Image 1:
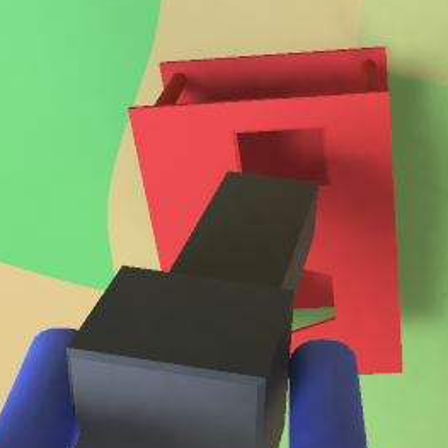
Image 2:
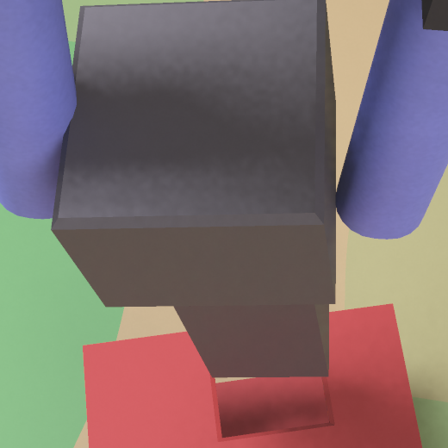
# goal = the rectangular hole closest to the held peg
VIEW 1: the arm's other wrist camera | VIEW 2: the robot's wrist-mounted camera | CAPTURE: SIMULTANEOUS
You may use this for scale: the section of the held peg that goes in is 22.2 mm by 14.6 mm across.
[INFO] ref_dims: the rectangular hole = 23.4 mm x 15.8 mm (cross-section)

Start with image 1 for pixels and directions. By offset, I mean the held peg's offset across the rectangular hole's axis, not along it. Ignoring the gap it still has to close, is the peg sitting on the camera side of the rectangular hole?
Yes
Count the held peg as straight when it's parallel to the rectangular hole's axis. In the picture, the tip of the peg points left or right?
right
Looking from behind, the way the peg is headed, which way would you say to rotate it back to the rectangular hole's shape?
Counterclockwise.
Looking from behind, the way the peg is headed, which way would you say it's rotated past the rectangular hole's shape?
Clockwise.
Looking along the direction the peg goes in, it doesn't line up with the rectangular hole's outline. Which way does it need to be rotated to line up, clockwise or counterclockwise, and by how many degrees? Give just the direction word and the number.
counterclockwise 10
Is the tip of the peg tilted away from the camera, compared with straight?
No
